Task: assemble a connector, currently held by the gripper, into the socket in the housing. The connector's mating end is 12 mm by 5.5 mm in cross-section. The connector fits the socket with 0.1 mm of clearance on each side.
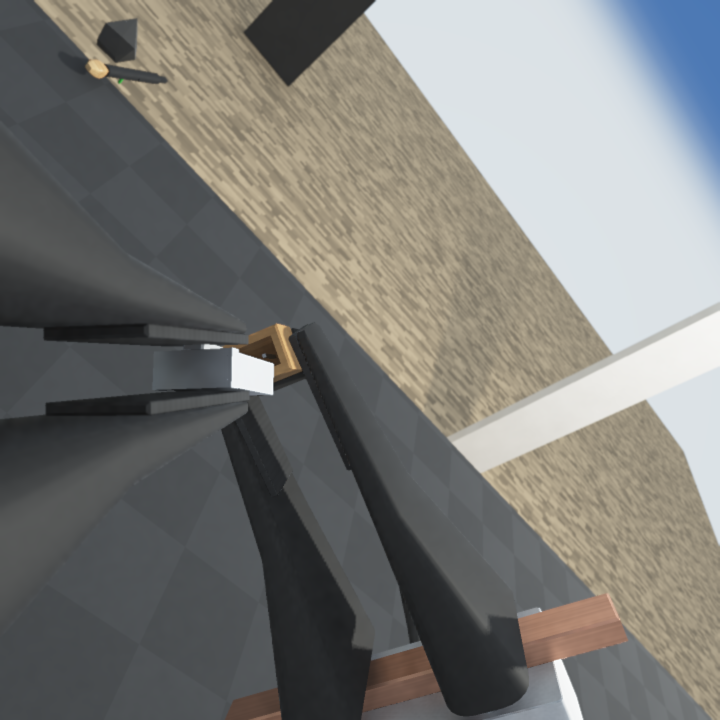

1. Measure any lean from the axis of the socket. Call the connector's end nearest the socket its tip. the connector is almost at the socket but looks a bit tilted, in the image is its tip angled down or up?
its tip is angled down.
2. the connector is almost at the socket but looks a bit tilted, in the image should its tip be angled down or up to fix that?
its tip should be angled up.
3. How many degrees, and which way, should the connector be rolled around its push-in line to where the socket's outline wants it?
19° counterclockwise.
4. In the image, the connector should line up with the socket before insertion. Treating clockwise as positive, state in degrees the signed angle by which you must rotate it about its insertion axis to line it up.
-19°
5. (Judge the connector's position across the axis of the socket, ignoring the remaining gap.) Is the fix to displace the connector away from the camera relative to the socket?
Yes
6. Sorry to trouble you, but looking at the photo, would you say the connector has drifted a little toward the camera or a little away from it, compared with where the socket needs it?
toward
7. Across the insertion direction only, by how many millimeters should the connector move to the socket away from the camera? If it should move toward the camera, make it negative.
+2.0 mm
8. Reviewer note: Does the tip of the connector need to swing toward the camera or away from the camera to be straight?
The tip needs to swing 3° away from the camera.
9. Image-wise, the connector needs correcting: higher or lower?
Higher
